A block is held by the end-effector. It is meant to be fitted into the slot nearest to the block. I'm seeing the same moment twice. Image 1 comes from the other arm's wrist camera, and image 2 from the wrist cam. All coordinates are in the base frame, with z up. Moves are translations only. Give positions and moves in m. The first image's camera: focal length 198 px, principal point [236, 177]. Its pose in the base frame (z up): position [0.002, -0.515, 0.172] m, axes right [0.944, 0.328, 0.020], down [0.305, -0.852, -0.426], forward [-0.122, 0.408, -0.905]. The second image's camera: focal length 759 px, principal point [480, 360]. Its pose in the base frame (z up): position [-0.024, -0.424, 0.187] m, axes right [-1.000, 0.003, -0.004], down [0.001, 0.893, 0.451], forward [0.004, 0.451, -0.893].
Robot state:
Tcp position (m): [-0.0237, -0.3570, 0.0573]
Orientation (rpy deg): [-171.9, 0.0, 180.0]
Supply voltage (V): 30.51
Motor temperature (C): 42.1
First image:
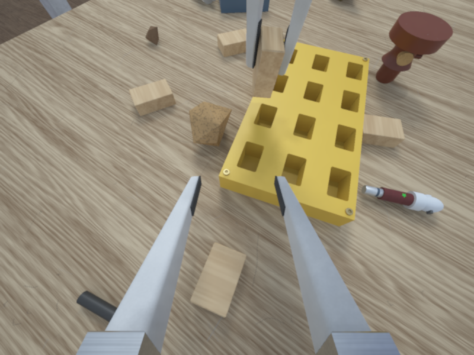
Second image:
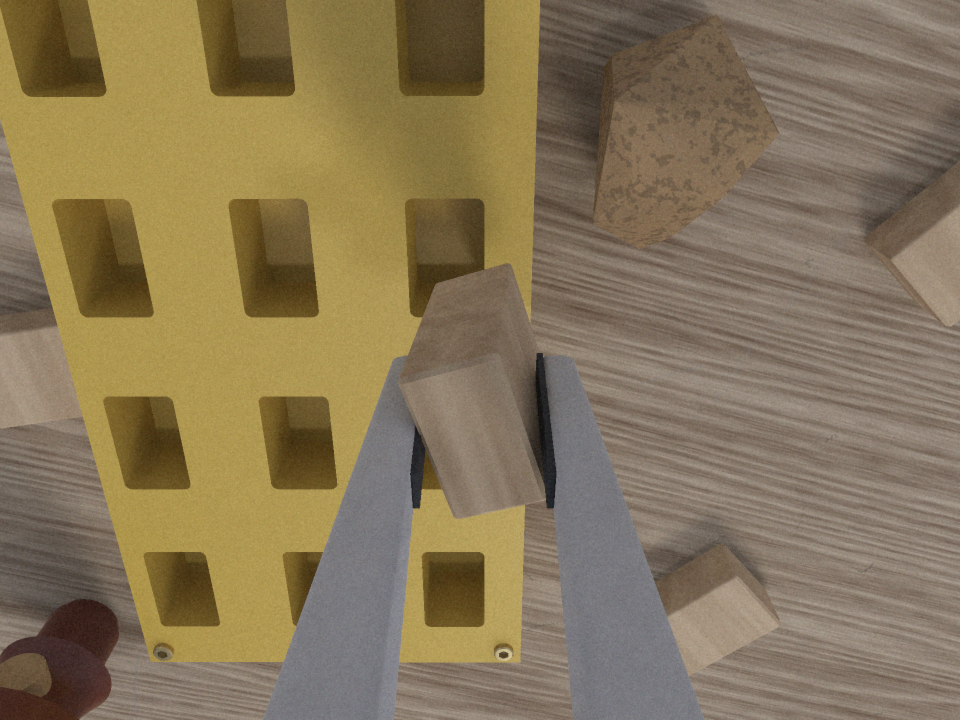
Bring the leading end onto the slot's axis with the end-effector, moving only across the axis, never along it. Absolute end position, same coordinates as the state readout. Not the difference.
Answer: [-0.0125, -0.3637, 0.0573]
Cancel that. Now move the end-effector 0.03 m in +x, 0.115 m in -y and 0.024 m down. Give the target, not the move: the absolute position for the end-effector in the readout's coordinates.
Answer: [0.0063, -0.4720, 0.0333]
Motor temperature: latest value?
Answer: 42.1 C
